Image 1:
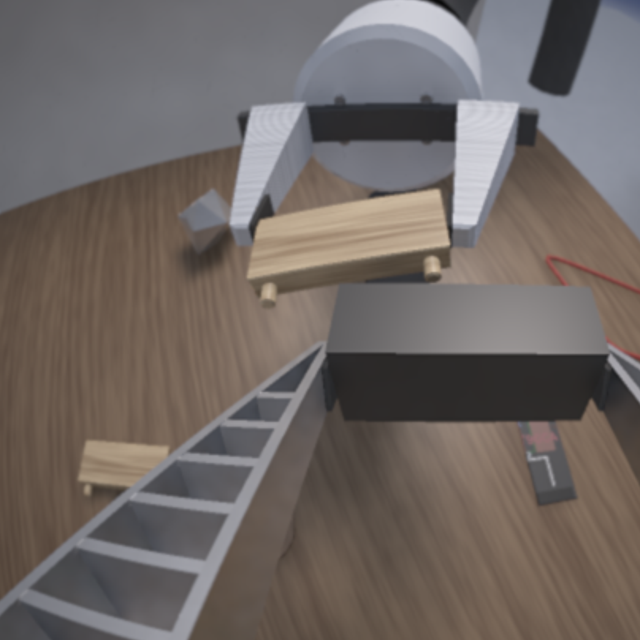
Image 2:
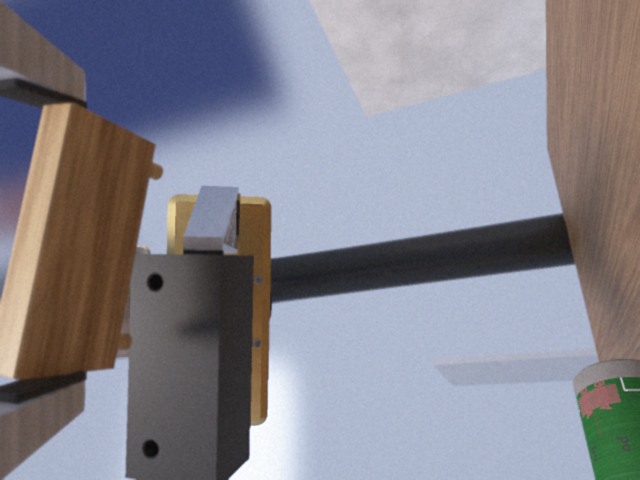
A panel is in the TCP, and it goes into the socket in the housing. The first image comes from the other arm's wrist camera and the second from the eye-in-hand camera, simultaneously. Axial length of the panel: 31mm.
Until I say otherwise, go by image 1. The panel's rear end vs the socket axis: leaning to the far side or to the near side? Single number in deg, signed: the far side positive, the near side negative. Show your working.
Leading end at (348, 292)
30 mm back along its center line: (349, 215)
If it were straight, that would be at (362, 223)
The difference has a component of 8.0 px to the near side
At about 2.77 px/mm, that's 8.0 / 2.77 = 2.9 mm
Its rear end leans asin(2.9 / 30) = 6° that way, so its leading end points to the far side
Answer: -6

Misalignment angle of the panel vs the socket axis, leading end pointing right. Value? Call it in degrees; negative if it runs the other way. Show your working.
Leading end at (348, 292)
30 mm back along its center line: (349, 215)
If it were straight, that would be at (362, 223)
The difference has a component of 13.3 px left
At about 3.37 px/mm, that's 13.3 / 3.37 = 3.9 mm
Its rear end leans asin(3.9 / 30) = 7° that way, so its leading end points right
Answer: 7

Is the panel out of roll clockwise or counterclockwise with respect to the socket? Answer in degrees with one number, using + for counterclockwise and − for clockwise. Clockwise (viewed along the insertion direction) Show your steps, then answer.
Across its leading end, its midline runs from (260, 306) to (441, 278)
Matched to the socket, that would run from (257, 301) to (442, 283)
So it's rolled about 5° clockwise
Answer: -5

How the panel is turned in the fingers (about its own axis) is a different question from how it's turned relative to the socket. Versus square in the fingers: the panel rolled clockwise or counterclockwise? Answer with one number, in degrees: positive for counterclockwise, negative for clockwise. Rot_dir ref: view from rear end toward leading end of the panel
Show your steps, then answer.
Across its leading end, its midline runs from (260, 306) to (441, 278)
Square in the fingers, that would run from (258, 302) to (442, 283)
So it's rolled about 5° clockwise
Answer: -5
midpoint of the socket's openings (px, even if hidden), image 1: (463, 307)
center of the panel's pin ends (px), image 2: (143, 255)
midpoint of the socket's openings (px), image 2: (152, 365)
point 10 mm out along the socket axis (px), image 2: (127, 374)
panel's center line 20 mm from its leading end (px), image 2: (76, 243)
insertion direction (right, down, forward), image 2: [0.27, 0.04, 0.96]
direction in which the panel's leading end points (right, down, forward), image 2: [0.37, 0.16, 0.91]
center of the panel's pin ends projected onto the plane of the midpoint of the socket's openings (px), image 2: (155, 255)
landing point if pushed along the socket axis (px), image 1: (345, 306)

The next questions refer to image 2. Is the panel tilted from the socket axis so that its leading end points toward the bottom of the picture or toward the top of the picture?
down

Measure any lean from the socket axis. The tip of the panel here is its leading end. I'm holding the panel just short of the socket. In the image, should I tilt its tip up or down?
Up
